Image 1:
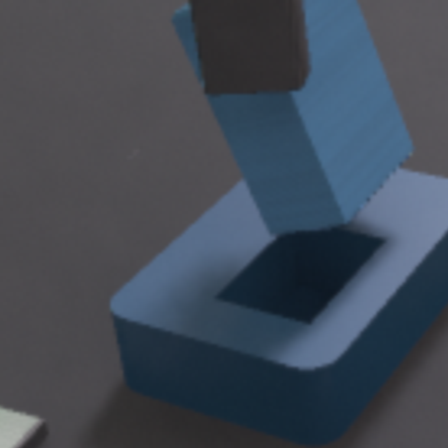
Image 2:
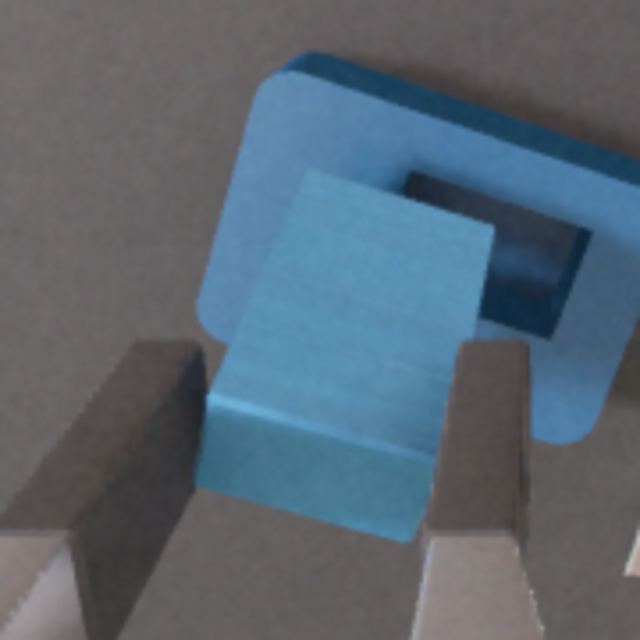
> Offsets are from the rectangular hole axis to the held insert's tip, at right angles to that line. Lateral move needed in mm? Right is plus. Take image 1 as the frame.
-8.1 mm

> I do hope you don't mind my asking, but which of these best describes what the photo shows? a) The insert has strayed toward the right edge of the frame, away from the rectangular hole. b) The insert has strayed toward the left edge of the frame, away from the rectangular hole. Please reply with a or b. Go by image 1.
a

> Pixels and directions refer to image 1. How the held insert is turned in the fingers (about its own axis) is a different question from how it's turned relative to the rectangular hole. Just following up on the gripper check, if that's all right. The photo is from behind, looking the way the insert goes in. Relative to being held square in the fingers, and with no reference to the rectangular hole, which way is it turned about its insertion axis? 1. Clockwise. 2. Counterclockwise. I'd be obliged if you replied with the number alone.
1

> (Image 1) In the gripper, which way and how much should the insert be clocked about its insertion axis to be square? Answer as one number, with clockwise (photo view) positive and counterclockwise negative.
-19°

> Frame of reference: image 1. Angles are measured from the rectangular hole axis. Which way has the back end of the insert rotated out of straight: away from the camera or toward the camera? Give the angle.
Away from the camera, 10°

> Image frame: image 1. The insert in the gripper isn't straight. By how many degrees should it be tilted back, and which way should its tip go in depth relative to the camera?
10°, tip away from the camera

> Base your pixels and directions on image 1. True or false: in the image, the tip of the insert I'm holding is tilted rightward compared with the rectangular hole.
True

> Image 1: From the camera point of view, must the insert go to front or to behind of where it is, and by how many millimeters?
To front, 11.1 mm
